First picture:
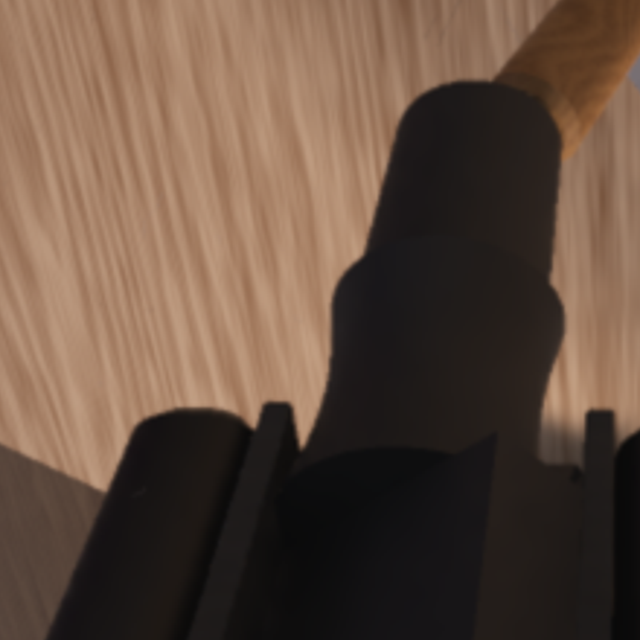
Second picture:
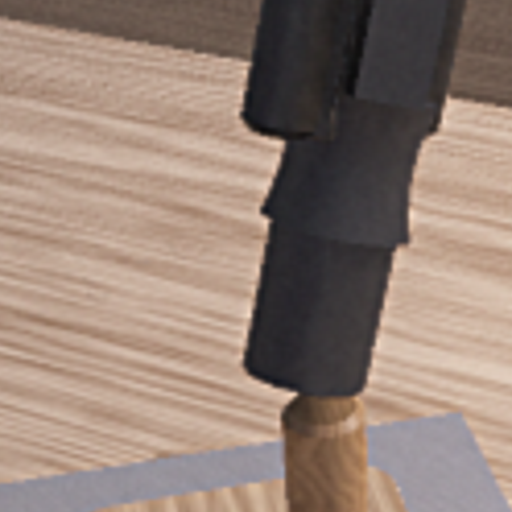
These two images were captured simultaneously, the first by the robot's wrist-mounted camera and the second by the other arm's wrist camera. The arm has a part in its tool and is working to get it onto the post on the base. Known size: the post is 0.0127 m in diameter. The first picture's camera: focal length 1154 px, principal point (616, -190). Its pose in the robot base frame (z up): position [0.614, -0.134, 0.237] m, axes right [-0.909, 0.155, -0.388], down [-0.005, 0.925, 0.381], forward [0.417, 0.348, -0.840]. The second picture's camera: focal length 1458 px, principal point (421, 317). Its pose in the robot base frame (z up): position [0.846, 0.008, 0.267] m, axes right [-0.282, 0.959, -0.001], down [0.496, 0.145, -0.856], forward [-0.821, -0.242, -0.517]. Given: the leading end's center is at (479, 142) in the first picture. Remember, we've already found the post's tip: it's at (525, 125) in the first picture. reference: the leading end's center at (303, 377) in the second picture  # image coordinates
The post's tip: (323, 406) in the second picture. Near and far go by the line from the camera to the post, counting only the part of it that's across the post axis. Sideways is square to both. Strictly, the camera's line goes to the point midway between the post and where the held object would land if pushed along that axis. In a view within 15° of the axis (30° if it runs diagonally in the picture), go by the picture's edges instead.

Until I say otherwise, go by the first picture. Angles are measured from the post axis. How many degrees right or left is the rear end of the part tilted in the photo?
20° right.
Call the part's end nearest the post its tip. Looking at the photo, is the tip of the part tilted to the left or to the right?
To the left.
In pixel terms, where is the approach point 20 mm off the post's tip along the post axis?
(435, 247)
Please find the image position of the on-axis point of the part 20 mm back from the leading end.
(453, 293)
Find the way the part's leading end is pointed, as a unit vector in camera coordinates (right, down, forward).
[0.02, -0.46, 0.89]
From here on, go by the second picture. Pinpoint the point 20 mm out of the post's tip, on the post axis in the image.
(318, 290)
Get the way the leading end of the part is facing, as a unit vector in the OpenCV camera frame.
[-0.21, 0.95, 0.22]
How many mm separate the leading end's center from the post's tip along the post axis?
6.2 mm
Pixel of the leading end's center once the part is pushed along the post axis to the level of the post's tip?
(305, 412)
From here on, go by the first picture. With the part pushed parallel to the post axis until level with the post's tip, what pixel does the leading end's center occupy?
(505, 109)
